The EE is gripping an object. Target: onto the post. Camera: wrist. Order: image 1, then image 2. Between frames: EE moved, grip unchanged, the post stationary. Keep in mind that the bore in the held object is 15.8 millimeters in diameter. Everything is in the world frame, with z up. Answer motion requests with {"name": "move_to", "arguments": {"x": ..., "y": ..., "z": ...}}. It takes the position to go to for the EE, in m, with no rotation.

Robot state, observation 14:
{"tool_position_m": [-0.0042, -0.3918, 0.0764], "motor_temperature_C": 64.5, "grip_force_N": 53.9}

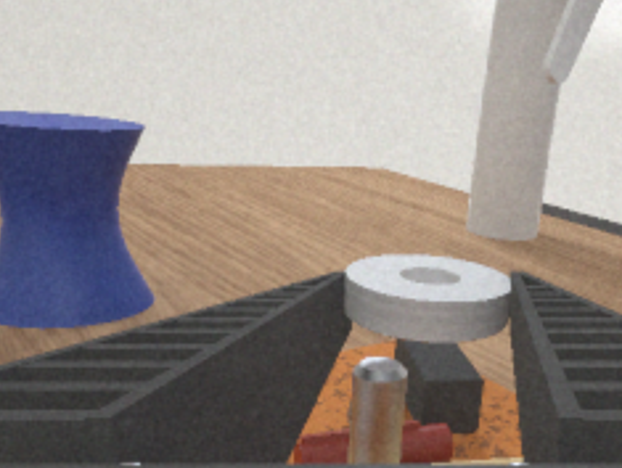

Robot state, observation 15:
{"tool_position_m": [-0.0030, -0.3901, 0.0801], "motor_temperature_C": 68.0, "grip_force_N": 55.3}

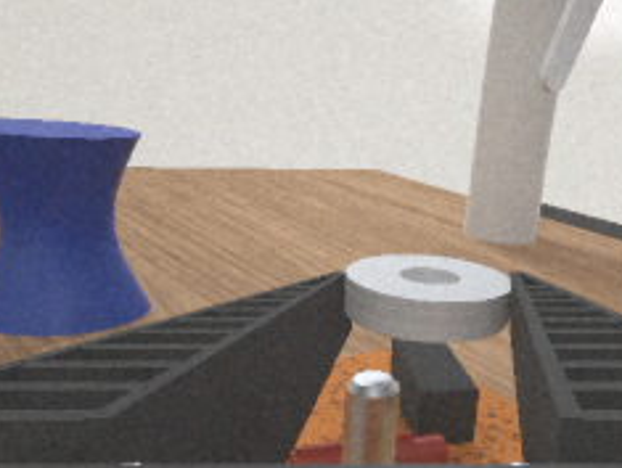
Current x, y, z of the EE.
[-0.0030, -0.3901, 0.0801]

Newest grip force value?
55.3 N

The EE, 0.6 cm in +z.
{"name": "move_to", "arguments": {"x": -0.0030, "y": -0.3901, "z": 0.0861}}
